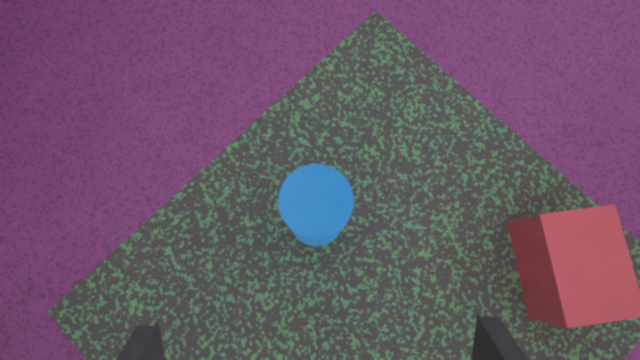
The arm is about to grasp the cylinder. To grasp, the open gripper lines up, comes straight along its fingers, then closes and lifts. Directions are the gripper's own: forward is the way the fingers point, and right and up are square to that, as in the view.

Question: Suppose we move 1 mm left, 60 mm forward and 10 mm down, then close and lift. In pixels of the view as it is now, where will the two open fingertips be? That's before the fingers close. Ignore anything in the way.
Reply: [217, 259] and [412, 254]

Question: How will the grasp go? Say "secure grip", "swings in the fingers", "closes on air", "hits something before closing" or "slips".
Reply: closes on air

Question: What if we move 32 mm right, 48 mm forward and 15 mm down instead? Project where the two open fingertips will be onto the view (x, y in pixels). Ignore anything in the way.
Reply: [300, 285] and [507, 280]

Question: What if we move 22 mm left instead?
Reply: [71, 348] and [383, 339]

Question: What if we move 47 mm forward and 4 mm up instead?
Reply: [207, 243] and [425, 238]
